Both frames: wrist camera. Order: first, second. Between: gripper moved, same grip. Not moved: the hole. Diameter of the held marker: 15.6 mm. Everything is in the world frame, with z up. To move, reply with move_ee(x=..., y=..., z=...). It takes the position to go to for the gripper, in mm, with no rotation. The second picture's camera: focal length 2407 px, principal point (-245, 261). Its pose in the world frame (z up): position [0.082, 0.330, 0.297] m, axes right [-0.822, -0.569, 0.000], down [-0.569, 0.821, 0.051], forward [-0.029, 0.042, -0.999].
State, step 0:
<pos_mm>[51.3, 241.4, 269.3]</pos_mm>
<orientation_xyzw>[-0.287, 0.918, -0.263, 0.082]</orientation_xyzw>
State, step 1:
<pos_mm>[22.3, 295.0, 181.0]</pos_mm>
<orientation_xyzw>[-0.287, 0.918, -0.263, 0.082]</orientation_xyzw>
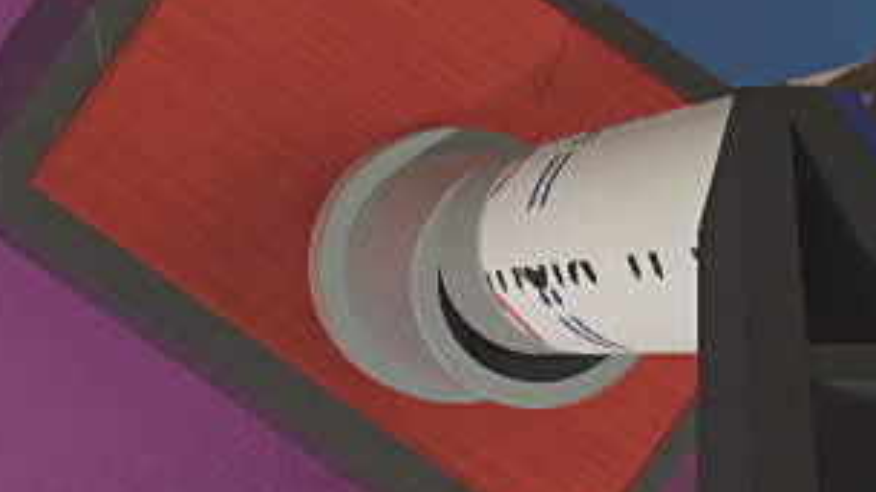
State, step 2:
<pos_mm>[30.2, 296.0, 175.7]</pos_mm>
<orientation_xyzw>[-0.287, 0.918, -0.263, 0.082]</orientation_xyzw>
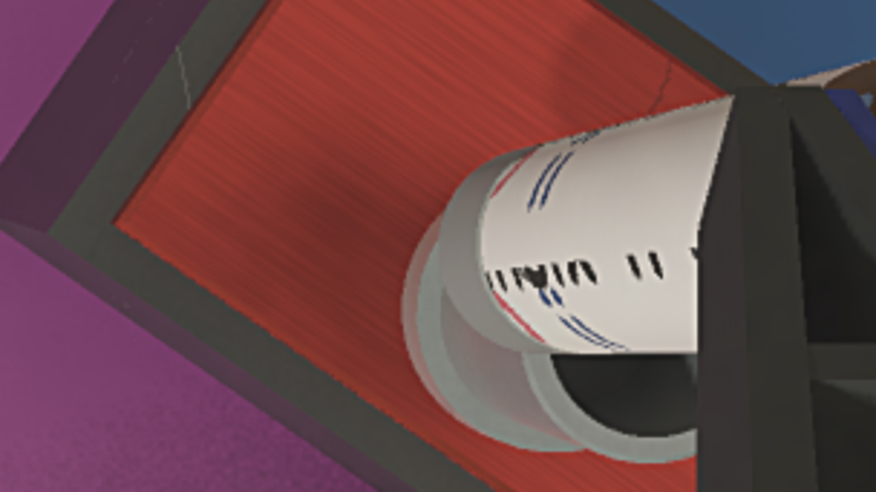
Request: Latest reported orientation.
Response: [-0.287, 0.918, -0.263, 0.082]
